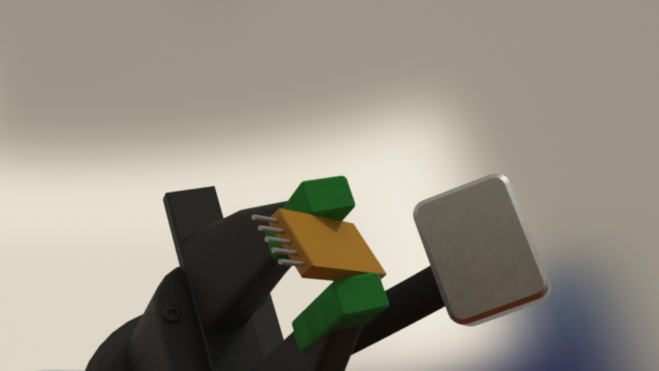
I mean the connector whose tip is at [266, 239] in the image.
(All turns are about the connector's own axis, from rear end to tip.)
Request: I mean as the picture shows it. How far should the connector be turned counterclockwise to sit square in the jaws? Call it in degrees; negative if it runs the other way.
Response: -15

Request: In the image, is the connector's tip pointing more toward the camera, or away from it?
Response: toward

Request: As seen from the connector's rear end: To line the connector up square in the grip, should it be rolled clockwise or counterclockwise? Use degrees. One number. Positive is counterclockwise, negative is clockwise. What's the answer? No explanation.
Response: 15

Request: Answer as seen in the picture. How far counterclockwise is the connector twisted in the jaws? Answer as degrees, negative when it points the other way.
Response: 15
